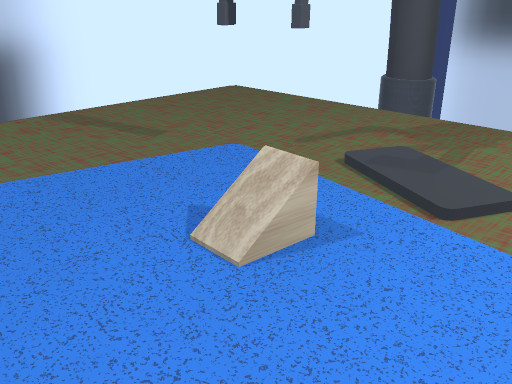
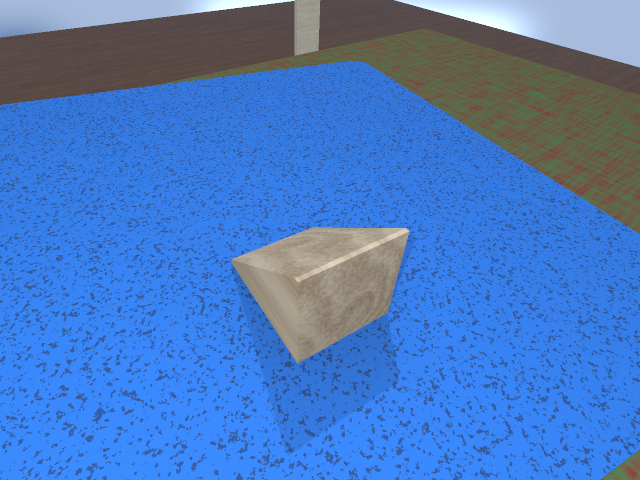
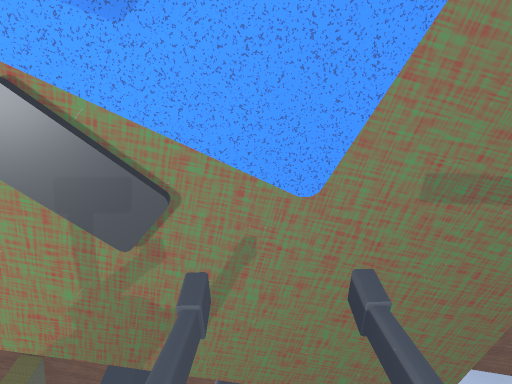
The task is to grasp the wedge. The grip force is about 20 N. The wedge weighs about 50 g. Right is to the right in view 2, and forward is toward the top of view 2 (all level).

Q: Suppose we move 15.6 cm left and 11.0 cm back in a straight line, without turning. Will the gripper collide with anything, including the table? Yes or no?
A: No
